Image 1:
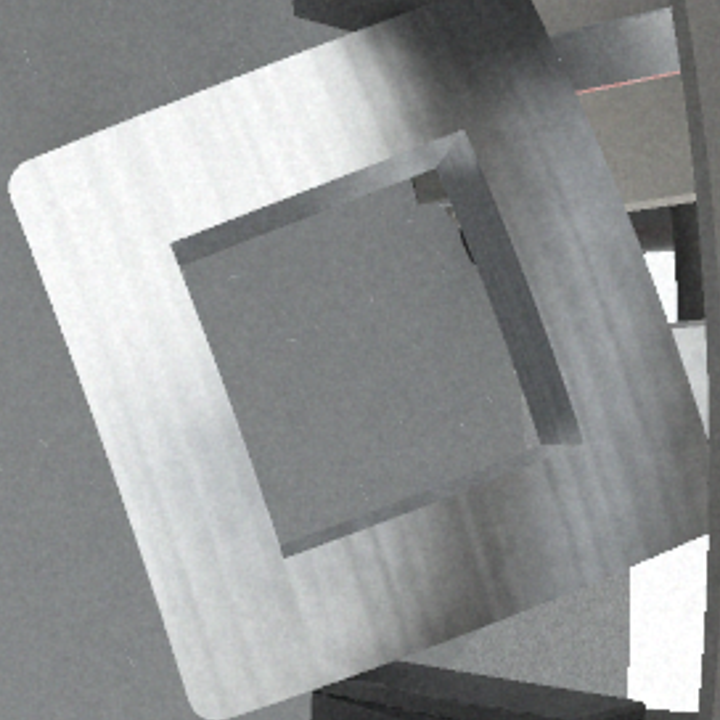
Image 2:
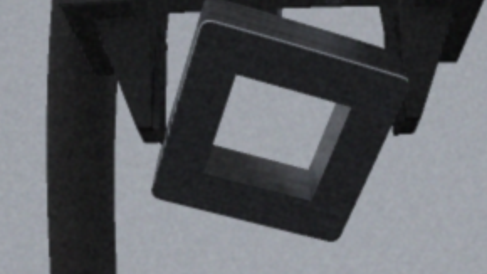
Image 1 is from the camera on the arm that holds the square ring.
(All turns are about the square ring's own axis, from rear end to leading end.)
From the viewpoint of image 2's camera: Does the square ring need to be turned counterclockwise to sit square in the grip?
Yes
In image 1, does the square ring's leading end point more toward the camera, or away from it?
Away
